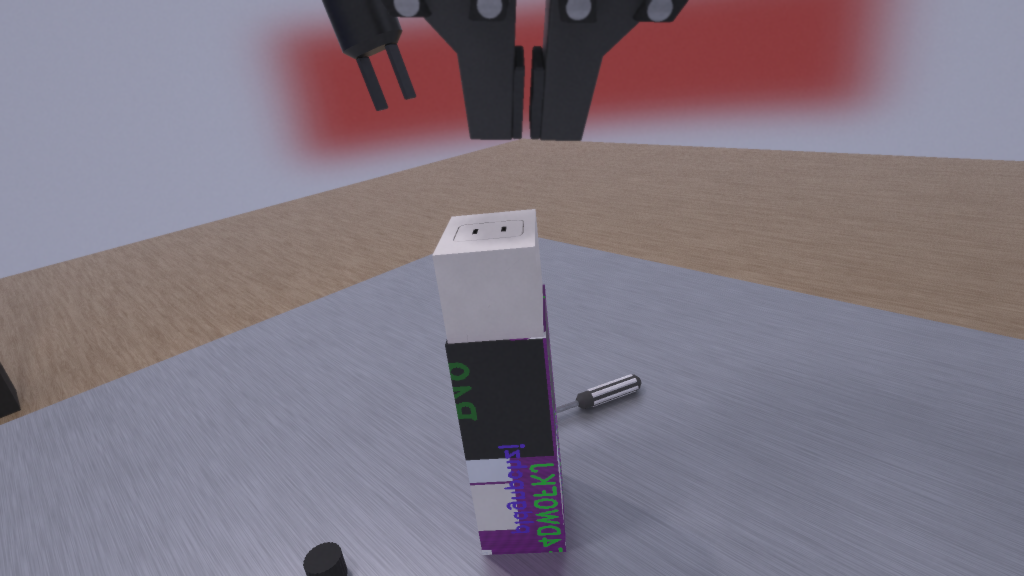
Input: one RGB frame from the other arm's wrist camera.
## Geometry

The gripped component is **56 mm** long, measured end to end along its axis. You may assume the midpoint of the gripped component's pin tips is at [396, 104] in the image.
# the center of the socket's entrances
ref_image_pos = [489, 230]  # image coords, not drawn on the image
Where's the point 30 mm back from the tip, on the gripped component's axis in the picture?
[363, 17]

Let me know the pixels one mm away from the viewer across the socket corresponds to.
0.7

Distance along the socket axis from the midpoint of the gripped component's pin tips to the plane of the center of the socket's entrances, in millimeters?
58 mm

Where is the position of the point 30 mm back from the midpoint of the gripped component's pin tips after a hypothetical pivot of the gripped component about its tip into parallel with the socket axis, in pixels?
[379, 11]

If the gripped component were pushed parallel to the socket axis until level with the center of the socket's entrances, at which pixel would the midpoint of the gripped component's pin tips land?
[424, 254]

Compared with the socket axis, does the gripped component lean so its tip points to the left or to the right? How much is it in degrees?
Right, 12 degrees

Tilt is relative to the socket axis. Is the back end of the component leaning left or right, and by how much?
Left, 12°

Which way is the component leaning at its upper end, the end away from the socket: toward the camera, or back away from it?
Back away from it

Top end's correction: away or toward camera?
toward

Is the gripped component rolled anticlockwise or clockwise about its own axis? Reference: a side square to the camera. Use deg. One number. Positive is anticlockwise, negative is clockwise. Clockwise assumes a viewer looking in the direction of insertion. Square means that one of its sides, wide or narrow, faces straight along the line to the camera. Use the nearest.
-31

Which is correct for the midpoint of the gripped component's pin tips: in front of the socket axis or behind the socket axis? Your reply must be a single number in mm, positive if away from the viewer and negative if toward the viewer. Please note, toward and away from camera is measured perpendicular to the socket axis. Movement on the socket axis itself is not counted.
-20

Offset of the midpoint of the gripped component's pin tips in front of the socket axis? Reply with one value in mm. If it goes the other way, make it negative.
20

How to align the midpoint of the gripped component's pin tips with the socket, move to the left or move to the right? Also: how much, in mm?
Right, 29 mm

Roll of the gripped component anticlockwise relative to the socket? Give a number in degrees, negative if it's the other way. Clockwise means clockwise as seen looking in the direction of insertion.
-16
